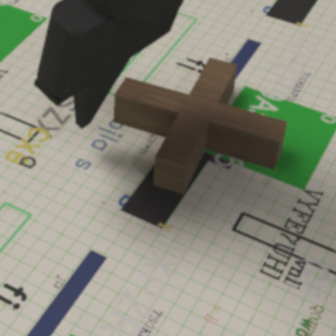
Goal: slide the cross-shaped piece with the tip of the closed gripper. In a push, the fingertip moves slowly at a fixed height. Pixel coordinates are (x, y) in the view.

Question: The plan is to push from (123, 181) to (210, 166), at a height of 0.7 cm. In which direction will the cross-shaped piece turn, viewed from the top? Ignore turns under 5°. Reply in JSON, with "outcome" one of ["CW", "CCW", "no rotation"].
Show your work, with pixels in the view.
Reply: In the view, it goes mostly right.
The center of mass is at (197, 121). Projected to the push's height, it's at (196, 128).
The push's line passes below the center of mass.
Pushing right, below the center of mass, turns it counterclockwise.
Answer: {"outcome": "CCW"}
